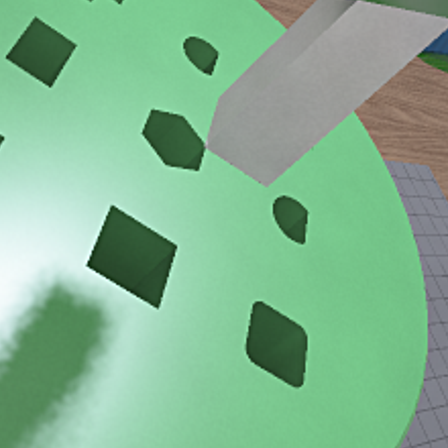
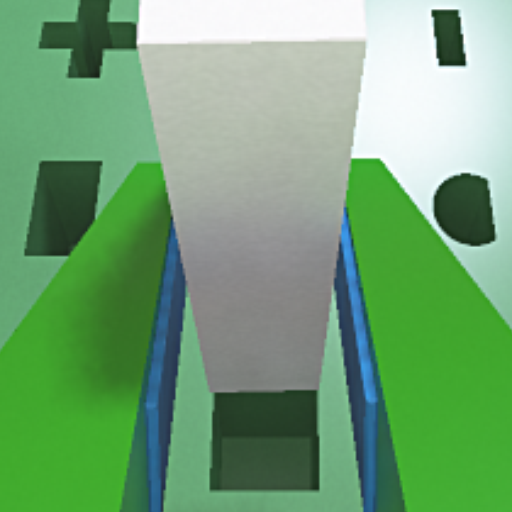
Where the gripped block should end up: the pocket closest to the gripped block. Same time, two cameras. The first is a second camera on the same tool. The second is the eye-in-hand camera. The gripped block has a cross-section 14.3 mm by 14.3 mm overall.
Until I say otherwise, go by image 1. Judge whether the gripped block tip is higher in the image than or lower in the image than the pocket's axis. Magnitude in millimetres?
1.4 mm higher
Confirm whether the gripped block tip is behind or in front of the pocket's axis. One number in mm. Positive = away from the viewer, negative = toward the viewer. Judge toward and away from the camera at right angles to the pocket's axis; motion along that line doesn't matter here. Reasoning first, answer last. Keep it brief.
Image 1: tip at (241,141), pocket at (134,255)
Image 2: tip at (263,333), pocket at (265,430)
Let g be the gap along the axis, d the offset away from image 1's camera, and s the offset downward in image 1
s ≈ -1.4 mm
In image 1 it looks 27.3 mm out along the axis: 0.72 g + 0.69 d = 27.3
In image 2 it looks 11.6 mm out along the axis: 0.24 g + 0.9 d - 0.36 s = 11.6
Solving: g = 35.1 mm, d = 3.0 mm
So: 3.0
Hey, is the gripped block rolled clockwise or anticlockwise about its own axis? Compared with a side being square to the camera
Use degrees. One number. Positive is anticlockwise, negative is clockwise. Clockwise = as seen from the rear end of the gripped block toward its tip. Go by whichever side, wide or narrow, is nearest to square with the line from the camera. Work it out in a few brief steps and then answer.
Across its tip, its midline runs from (211,121) to (271,161)
Square to the camera, that would run from (216,113) to (267,169)
So it's rolled about 22° anticlockwise
So: 22
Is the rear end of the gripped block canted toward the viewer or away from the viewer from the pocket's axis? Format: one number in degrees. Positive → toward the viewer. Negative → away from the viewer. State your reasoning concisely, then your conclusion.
If it were straight, the gripped block would be seen about 56° from end-on
It's seen about 53° from end-on
Its rear end leans 56 - 53 = 3° toward the viewer, so its tip points away from the viewer
So: 3
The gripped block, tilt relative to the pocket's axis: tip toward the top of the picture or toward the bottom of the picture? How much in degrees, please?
1° up
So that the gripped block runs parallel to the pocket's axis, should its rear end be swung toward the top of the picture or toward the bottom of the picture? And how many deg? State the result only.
1° up
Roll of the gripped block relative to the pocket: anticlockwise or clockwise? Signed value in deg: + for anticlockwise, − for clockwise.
2
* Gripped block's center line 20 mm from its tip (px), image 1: (308,79)
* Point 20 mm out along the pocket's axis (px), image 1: (193,198)
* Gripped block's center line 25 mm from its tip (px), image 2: (261,272)
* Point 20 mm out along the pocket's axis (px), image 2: (264,393)
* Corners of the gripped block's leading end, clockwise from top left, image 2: (211,281), (314,278), (319,390), (209,392)
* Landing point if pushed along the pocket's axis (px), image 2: (264,407)
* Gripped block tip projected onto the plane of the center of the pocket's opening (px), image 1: (138,242)
